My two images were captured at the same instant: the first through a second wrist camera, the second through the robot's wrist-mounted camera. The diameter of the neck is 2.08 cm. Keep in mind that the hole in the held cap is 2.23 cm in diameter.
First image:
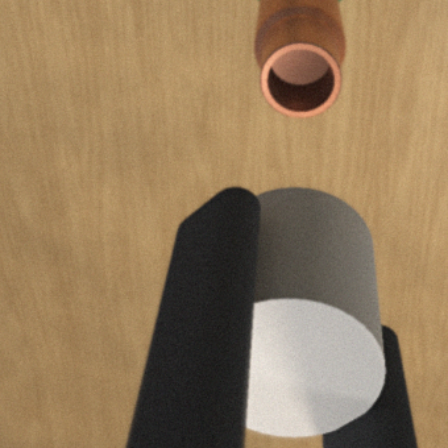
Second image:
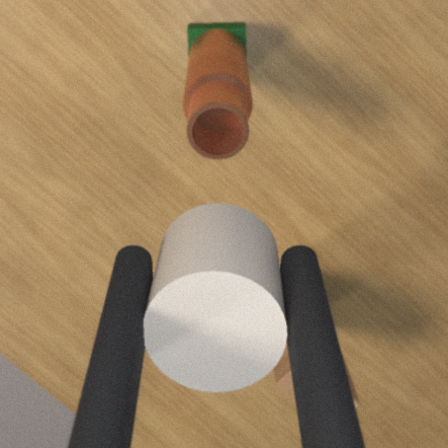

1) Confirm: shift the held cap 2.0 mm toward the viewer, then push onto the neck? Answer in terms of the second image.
Not yet. That move goes the wrong way. Tilt the held cap's back end 4° away from the viewer, pivoting on its leading end. Move the held cap 2.0 mm away from the viewer. Then slide it straight on.
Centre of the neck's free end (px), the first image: (300, 81)
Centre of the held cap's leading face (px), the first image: (296, 251)
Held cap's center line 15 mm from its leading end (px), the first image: (293, 312)
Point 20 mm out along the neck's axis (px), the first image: (301, 113)
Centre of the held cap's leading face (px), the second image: (218, 256)
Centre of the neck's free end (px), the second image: (217, 132)
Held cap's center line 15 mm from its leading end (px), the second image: (216, 295)
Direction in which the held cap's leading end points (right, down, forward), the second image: [0.03, -0.34, 0.94]
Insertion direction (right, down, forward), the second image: [0.00, -0.40, 0.92]
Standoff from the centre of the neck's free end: 73.9 mm
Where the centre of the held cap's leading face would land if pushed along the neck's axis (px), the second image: (218, 126)
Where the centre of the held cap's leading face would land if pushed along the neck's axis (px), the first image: (294, 85)
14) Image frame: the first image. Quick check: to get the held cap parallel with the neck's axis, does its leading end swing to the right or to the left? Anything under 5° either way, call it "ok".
ok
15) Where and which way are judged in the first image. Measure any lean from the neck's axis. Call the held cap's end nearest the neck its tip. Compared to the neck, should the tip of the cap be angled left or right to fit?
Left.
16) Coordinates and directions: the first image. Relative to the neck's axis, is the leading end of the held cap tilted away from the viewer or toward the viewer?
Toward
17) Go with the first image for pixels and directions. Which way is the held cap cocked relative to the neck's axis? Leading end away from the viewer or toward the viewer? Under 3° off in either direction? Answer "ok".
Toward
